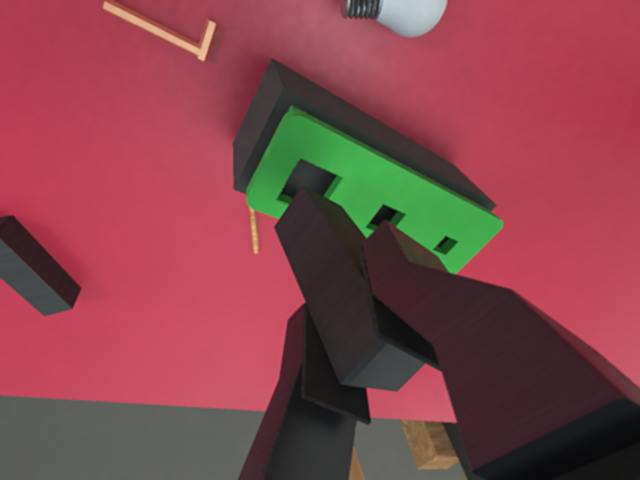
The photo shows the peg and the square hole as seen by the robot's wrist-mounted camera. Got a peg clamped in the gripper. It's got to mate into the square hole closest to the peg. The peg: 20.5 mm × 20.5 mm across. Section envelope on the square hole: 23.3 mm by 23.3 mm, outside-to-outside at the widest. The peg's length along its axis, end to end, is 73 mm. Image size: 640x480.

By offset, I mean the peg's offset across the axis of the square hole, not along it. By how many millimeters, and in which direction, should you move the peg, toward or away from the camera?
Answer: 5.5 mm away from the camera
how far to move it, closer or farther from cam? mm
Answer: farther, 5.5 mm
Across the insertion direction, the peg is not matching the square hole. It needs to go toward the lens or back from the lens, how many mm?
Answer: Back from the lens, 5.5 mm.
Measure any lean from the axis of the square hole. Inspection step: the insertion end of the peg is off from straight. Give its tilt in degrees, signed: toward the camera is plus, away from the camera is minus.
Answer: -2°
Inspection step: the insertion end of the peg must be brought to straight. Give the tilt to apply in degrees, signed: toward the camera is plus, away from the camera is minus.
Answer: 2°
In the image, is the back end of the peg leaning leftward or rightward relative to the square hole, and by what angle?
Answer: Rightward, 8°
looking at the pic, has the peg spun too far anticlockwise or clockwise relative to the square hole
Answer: clockwise
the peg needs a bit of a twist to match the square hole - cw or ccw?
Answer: ccw
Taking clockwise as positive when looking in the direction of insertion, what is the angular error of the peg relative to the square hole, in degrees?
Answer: 6°
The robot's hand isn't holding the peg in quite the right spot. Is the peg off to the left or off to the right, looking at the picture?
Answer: It's off to the left.
